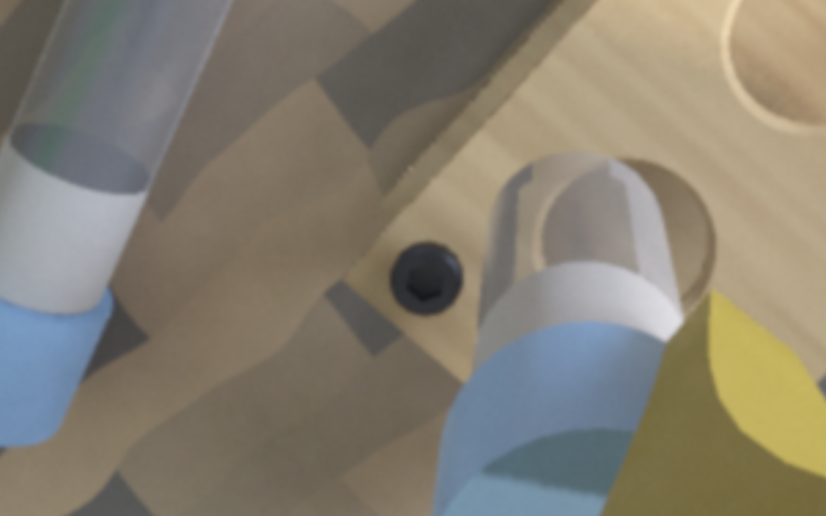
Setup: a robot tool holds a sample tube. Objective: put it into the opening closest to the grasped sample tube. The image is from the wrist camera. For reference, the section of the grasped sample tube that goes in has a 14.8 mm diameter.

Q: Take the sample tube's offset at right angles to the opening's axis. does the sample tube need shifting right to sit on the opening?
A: yes
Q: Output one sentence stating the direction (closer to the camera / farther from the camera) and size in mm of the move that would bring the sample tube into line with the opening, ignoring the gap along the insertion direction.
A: Move it 5.1 mm farther from the camera.
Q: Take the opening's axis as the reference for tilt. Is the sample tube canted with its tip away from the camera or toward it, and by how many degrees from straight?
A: Tip toward the camera, 2°
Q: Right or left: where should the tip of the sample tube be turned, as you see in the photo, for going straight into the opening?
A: right
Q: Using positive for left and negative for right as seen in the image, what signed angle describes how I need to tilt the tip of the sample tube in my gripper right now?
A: -2°
